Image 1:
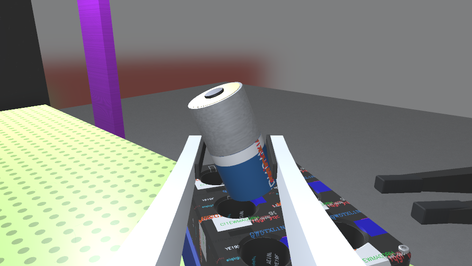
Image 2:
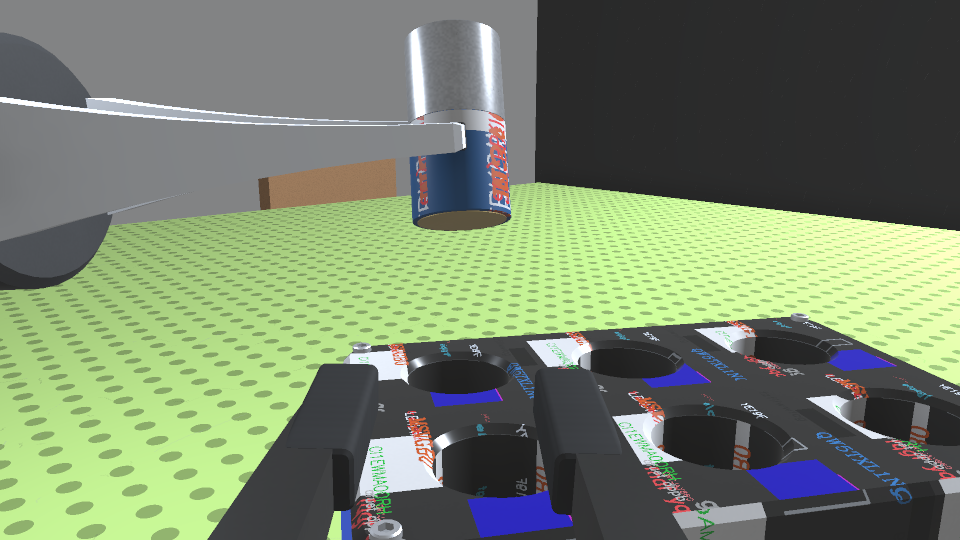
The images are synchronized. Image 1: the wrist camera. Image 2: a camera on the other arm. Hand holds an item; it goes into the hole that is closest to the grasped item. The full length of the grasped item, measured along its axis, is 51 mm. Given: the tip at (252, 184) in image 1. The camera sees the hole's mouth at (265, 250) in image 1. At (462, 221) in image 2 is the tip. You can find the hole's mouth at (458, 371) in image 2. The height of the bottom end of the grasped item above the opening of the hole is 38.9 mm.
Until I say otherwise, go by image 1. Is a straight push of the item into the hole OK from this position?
Not yet. Swing the item's rear end 20 degrees to the right and 8 degrees further from the camera, pivoting on its tip. Move the item 7.2 mm to the right. Then push it straight in.
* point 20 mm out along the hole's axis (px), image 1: (266, 217)
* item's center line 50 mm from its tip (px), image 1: (214, 94)
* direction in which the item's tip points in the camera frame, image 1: [0.36, 0.85, 0.38]
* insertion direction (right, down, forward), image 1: [0.00, 0.95, 0.31]
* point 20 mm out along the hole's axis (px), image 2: (457, 298)
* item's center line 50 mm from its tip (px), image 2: (452, 41)
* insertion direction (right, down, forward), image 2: [0.00, 0.97, 0.23]
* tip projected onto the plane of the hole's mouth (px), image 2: (463, 361)
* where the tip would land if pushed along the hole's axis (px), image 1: (251, 249)
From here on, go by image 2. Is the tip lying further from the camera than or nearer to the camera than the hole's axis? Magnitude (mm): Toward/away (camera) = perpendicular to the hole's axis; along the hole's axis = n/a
further, 7.1 mm
